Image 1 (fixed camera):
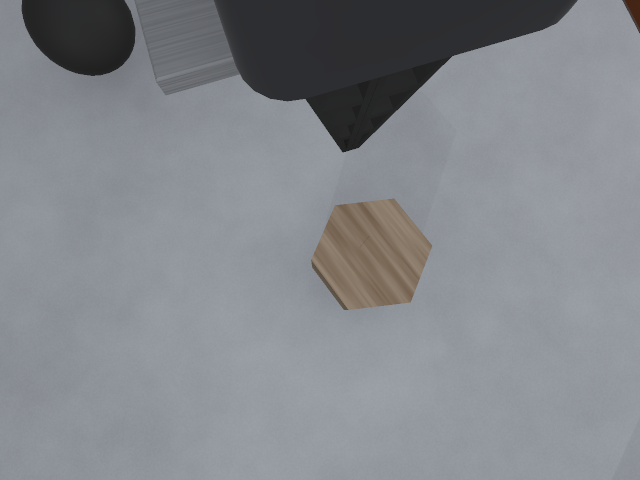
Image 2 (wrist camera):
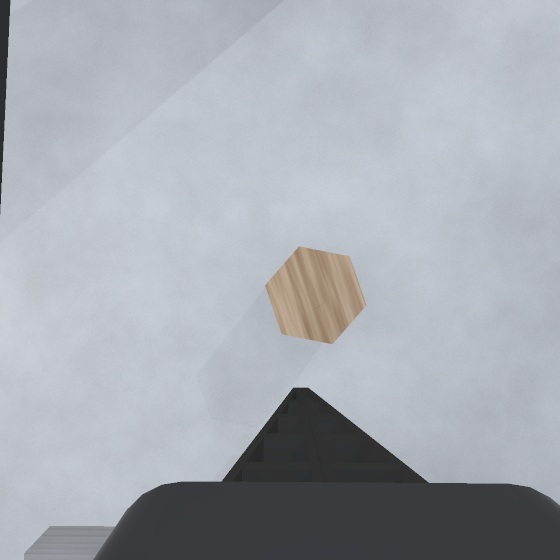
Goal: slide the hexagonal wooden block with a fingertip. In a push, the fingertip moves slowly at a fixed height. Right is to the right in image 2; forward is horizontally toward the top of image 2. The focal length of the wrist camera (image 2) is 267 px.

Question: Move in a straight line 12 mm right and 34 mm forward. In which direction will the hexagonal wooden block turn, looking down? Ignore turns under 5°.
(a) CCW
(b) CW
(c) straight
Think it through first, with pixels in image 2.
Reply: The push goes from [300, 392] to [325, 324].
In image 2, it goes mostly up.
The center of mass is at [312, 293].
The push's line passes right of the center of mass.
Pushing up, right of the center of mass, turns it counterclockwise.
Answer: a
